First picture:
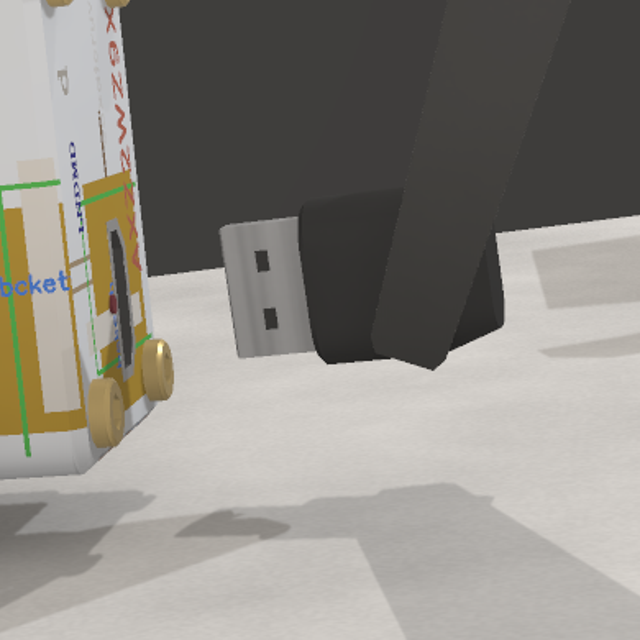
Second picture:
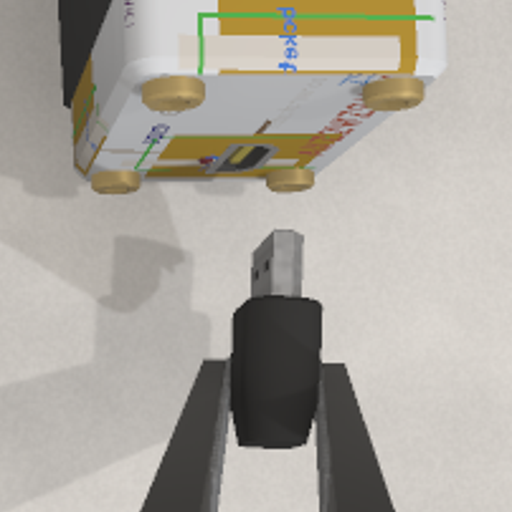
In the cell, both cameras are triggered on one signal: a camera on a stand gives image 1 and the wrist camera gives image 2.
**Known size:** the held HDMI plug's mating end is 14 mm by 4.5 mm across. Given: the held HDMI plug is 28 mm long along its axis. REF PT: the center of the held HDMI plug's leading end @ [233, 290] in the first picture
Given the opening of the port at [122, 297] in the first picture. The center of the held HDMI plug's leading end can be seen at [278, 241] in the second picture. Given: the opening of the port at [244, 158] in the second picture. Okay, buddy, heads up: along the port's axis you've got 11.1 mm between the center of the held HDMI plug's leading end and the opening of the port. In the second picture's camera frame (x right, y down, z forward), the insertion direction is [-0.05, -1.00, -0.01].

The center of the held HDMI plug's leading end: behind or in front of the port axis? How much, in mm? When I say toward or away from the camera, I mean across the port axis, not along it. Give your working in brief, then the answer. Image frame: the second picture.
The second picture: tip at [278, 241], port at [244, 158]
The first picture: tip at [233, 290], port at [122, 297]
Let g be the gap along the axis, d the offset away from the second picture's camera, and s the offset to the right in the second picture
s ≈ 4.1 mm
In the second picture it looks 11.2 mm out along the axis: 0.97 g + 0.22 d = 11.2
In the first picture it looks 0.2 mm across the axis (down is positive): 0.93 d - 0.36 s = 0.2
Solving: g = 11.1 mm, d = 1.8 mm
=> 1.8 mm behind

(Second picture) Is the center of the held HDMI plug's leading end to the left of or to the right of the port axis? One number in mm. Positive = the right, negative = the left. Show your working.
Tip at [278, 241], port at [244, 158]
Gap along the axis ≈ 11.1 mm
Pushed straight in, it lands at [274, 159]
Its miss has a component of 30.4 px to the right
Scale that way ≈ 7.43 px/mm
Offset = 30.4 / 7.43 = 4.1 mm
=> 4.1

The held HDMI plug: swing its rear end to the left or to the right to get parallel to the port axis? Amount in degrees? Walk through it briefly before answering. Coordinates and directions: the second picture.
Tip at [278, 241]
20 mm back along its center line: [273, 387]
If it were straight, that would be at [286, 387]
The difference has a component of 13.0 px to the left
At about 7.41 px/mm, that's 13.0 / 7.41 = 1.8 mm
Its rear end leans asin(1.8 / 20) = 5° that way, so its tip points to the right
=> 5° right

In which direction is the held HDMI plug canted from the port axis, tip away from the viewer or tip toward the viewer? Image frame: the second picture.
away
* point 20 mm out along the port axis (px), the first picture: [310, 282]
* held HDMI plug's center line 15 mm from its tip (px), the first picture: [370, 275]
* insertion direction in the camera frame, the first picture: [-0.97, 0.09, 0.22]
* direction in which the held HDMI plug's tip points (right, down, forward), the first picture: [-0.94, 0.12, 0.31]
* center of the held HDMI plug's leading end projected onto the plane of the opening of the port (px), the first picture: [132, 298]
